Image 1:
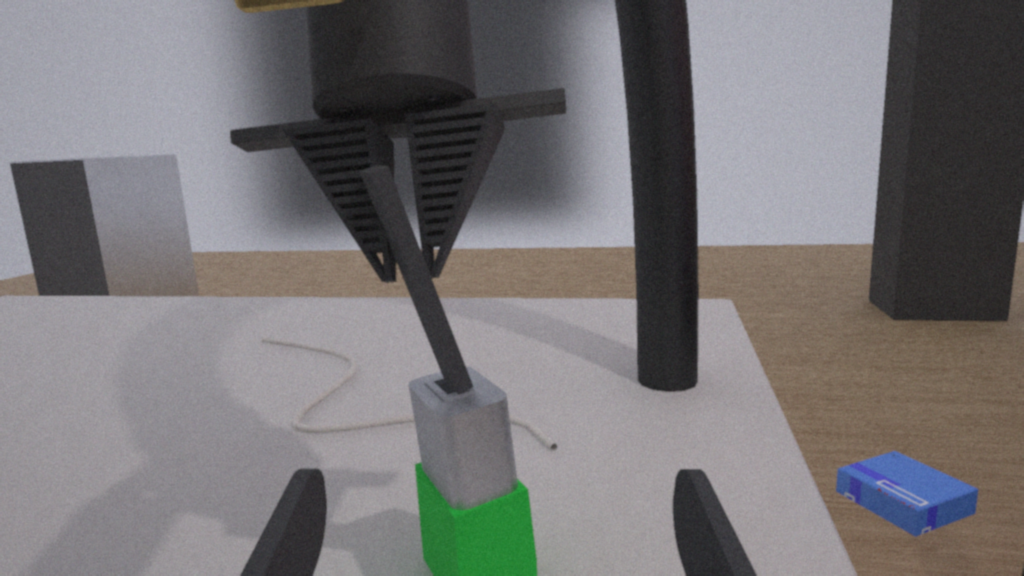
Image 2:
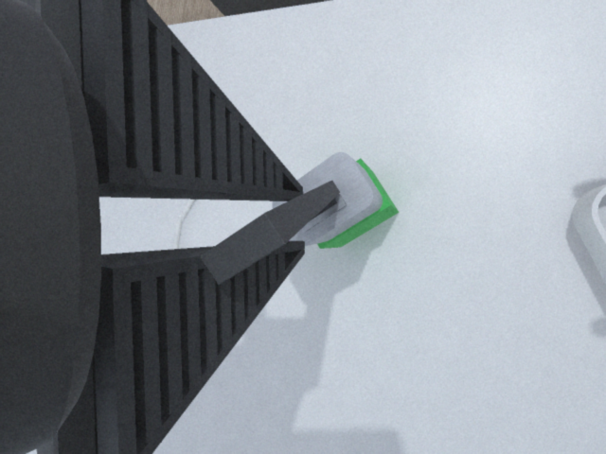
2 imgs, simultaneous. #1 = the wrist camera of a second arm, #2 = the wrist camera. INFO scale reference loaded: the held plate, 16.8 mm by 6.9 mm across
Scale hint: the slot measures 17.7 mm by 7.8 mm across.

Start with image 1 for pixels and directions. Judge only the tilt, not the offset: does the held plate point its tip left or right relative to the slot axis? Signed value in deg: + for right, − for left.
+12

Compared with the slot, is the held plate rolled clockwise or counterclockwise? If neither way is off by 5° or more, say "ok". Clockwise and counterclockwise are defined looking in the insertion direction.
ok

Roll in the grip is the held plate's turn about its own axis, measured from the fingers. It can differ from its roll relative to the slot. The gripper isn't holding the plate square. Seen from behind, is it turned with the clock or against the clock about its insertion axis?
It's turned against the clock.

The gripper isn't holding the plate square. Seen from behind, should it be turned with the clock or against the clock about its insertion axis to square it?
It should be turned with the clock.

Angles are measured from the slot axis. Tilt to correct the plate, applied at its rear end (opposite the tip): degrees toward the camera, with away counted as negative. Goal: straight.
-4°

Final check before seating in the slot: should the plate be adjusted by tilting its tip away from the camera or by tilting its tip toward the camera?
It should be adjusted by tilting its tip 4° toward the camera.

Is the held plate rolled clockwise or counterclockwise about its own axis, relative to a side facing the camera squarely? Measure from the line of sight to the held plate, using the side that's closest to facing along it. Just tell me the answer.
Counterclockwise

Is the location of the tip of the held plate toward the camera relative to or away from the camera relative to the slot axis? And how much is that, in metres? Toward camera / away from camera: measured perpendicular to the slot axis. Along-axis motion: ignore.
0.0032 m toward

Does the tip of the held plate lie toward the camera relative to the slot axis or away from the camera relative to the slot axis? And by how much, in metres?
0.0032 m toward
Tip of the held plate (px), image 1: (459, 384)
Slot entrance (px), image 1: (448, 385)
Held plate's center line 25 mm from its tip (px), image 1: (438, 332)
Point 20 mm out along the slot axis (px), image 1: (442, 340)
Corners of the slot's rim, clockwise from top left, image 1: (433, 381), (449, 376), (465, 389), (447, 394)
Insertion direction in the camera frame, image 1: [0.11, 0.96, 0.26]
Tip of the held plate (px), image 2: (321, 195)
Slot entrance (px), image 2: (317, 206)
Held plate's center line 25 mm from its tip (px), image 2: (311, 202)
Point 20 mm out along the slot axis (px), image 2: (303, 204)
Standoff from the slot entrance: 0.0010 m
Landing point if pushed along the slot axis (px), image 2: (322, 195)
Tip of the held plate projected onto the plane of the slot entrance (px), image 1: (459, 386)
